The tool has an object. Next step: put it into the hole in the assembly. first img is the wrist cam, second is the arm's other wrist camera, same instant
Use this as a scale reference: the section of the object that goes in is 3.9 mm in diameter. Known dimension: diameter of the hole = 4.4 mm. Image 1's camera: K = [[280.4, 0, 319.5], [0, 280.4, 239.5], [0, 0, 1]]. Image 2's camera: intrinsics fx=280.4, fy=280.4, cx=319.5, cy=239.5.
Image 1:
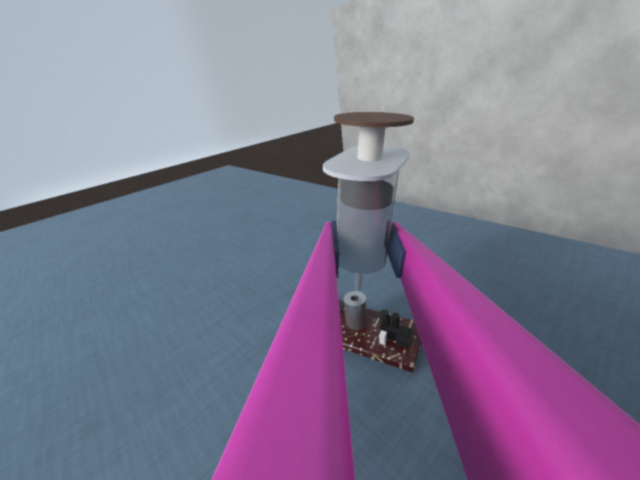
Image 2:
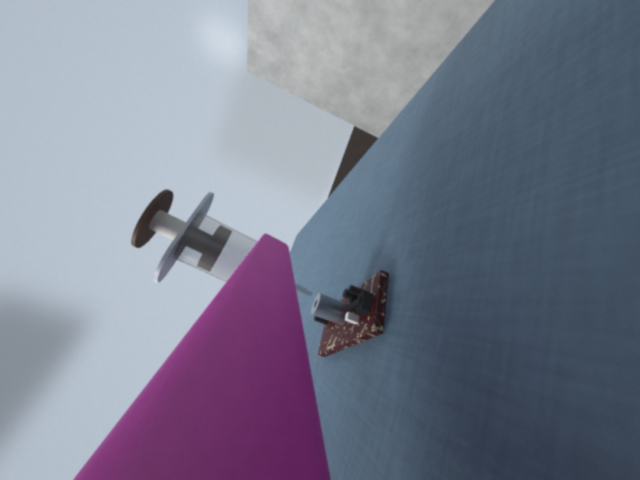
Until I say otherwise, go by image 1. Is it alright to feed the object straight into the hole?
Not yet. Swing the object's back end 7 degrees left, pivoting on its tip. Shift the object 2.1 mm left and 2.7 mm closer to the camera. Then push it straight in.
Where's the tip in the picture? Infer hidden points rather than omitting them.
[357, 288]
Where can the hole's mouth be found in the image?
[354, 298]
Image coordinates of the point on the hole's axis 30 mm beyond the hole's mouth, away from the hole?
[350, 248]
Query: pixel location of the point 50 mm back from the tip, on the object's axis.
[366, 197]
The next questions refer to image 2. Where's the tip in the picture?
[310, 294]
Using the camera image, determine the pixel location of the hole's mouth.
[315, 303]
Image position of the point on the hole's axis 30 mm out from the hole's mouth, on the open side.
[260, 282]
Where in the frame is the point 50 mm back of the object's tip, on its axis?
[219, 250]
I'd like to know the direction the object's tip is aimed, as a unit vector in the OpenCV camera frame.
[0.85, 0.46, 0.25]
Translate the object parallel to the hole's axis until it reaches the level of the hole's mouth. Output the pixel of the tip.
[317, 297]
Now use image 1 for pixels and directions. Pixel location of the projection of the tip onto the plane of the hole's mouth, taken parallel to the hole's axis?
[358, 294]
